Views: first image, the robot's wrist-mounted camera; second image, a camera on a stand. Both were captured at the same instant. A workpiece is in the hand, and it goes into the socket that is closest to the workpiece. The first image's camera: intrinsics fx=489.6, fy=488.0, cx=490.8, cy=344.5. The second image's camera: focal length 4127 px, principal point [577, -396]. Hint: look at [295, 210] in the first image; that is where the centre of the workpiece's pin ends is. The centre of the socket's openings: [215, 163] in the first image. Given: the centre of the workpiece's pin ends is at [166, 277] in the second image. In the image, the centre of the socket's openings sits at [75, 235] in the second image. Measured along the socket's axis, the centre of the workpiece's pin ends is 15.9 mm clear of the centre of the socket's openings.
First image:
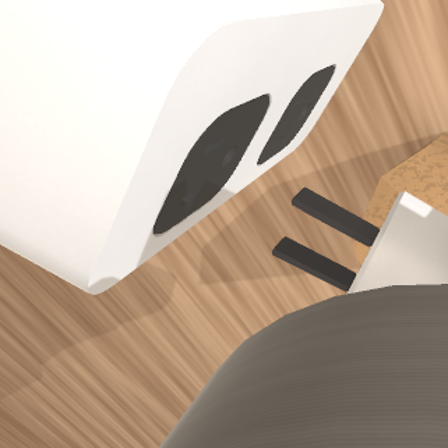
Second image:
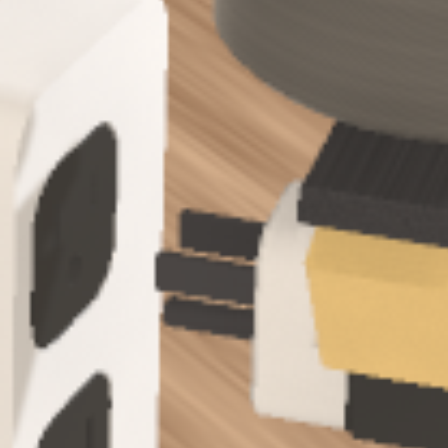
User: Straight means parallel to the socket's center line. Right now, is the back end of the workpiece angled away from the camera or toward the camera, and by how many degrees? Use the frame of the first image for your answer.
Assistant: Toward the camera, 4 degrees
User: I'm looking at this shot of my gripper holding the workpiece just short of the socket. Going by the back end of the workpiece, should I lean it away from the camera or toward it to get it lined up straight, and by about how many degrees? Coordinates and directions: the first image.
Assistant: Away from the camera, 4°
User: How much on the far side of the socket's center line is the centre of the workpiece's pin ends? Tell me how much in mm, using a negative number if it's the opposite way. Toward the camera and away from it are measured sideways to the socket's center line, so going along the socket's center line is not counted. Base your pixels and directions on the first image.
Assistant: +2.8
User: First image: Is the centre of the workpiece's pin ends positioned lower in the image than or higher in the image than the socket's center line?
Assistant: higher
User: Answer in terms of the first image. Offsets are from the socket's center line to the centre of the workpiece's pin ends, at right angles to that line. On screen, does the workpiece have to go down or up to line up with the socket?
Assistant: Down
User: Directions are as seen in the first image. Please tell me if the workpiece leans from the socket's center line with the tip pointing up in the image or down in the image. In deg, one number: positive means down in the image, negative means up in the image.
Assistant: +8
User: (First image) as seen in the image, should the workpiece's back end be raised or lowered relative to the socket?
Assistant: it should be lowered.
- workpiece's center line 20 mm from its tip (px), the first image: [382, 257]
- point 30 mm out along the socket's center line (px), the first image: [348, 258]
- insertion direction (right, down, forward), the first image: [-0.75, -0.55, -0.37]
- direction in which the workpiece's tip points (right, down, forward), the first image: [-0.85, -0.44, -0.30]
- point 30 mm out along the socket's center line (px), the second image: [250, 279]
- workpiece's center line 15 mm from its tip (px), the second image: [260, 293]
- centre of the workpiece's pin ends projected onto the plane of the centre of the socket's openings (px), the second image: [74, 254]
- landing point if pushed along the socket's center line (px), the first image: [223, 159]
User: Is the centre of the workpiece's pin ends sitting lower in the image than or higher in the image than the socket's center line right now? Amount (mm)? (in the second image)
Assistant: 2.8 mm lower
